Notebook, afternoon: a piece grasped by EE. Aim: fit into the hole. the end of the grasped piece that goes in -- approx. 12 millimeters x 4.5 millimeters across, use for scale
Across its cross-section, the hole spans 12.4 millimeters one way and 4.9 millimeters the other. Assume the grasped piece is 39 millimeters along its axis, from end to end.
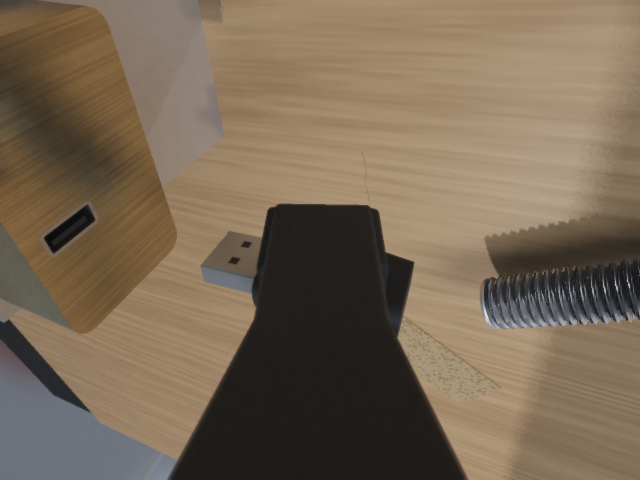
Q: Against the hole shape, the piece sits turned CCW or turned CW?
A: CW

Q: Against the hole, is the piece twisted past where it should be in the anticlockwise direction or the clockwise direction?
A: clockwise

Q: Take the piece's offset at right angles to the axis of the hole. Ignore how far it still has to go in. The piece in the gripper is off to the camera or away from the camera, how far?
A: Away from the camera, 2.8 mm.

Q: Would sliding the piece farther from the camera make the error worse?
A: Yes

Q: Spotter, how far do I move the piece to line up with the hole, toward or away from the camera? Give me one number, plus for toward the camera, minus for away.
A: +2.8 mm

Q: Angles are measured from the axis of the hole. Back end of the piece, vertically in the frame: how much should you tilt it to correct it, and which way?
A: 4.8°, down

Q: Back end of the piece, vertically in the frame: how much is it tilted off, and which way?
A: 4.8°, up

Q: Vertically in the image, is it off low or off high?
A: High

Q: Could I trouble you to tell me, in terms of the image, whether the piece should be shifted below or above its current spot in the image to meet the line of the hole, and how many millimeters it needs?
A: Below, 4.2 mm

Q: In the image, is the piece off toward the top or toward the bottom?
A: Top

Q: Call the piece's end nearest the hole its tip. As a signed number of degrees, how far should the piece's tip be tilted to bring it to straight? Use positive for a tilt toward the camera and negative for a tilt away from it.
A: -3.3°
